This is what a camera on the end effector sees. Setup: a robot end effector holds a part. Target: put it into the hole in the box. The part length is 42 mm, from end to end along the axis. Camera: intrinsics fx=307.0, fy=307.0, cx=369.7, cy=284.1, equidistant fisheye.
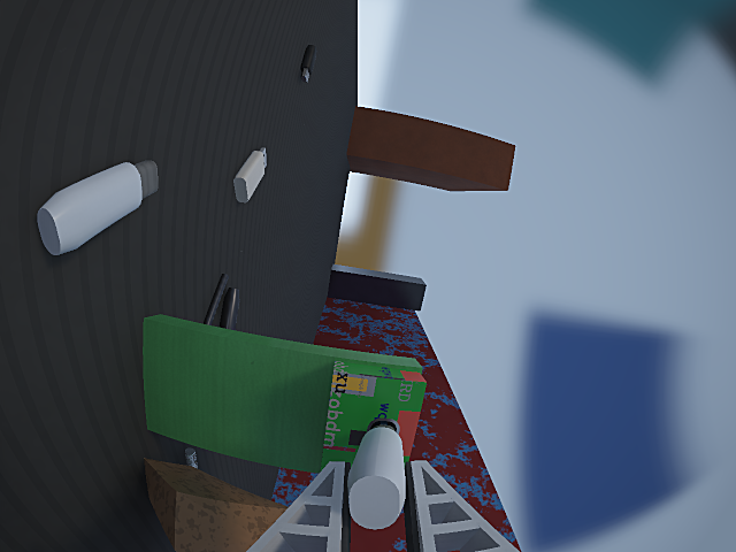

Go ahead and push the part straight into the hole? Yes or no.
No. Tilt the part's tail end 5 degrees right and 16 degrees farther from the camera, pivoting on its tip. Turn it 9 degrees clockwise, as seen from its tail end. Then slide it straight in.
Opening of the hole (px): [382, 436]
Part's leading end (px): [383, 441]
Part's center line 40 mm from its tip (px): [375, 497]
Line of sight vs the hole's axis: 31 degrees
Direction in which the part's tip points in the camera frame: [0.08, 0.23, 0.97]
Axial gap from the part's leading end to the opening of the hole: 3 mm
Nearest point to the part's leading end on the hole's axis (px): [383, 441]
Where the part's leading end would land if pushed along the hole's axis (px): [381, 436]
